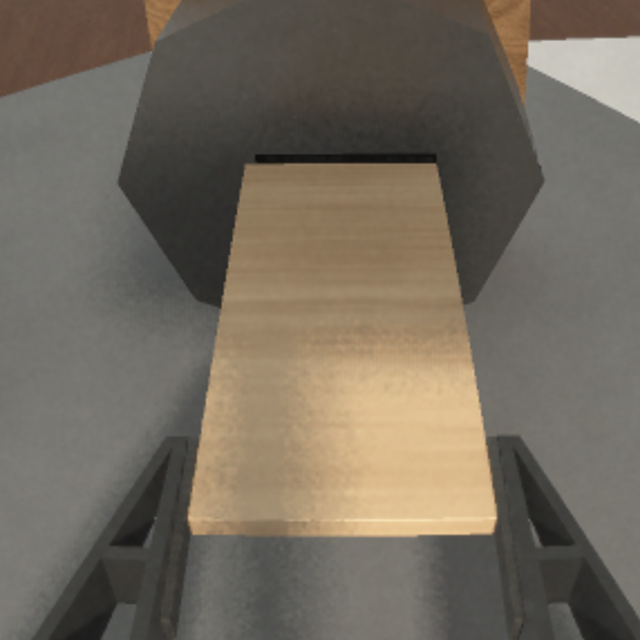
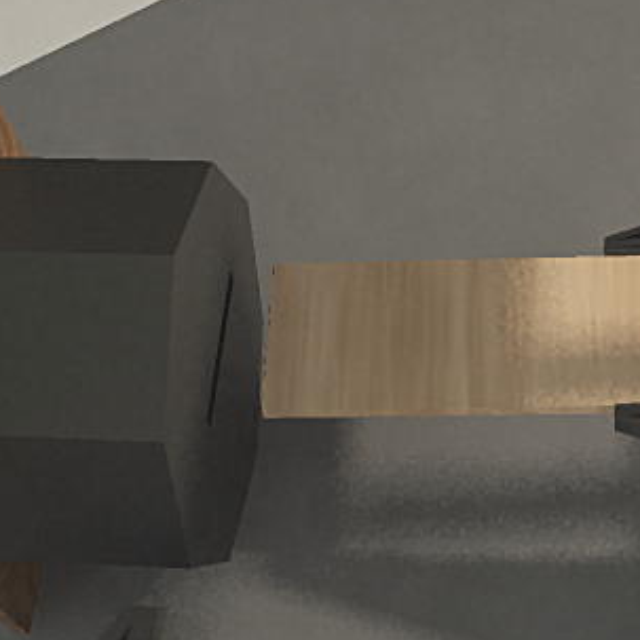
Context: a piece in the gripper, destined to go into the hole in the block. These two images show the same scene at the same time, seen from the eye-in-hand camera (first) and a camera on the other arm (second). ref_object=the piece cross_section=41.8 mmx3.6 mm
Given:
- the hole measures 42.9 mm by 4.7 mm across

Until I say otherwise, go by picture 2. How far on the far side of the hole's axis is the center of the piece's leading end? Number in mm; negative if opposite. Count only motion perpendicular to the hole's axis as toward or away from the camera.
-5
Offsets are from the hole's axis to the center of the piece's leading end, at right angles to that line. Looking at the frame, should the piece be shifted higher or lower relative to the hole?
Lower
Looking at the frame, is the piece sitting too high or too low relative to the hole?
Too high
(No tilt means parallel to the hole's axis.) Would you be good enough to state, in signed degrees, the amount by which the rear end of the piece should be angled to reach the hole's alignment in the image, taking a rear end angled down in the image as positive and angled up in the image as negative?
+3°
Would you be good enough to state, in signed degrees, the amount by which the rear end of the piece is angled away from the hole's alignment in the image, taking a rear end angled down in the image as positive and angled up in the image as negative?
-3°
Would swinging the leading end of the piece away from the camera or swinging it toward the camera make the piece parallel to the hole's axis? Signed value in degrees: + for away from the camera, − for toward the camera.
1
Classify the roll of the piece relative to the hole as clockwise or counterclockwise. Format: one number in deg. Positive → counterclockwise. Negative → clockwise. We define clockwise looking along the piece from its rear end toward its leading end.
-2
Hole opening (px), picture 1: (346, 162)
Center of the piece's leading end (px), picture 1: (340, 169)
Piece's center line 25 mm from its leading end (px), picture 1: (341, 232)
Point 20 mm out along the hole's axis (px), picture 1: (341, 207)
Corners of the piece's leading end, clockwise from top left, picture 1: (245, 164), (436, 162), (435, 176), (246, 178)
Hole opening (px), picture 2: (220, 346)
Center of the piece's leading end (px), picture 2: (268, 338)
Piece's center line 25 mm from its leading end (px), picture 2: (370, 336)
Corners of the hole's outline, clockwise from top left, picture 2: (230, 268), (233, 278), (210, 428), (206, 419)
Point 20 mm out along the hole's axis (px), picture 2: (299, 349)
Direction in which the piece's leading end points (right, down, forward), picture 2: [-1.00, 0.01, 0.07]
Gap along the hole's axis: 13 mm
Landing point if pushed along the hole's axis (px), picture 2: (215, 337)
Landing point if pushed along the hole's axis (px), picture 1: (343, 142)
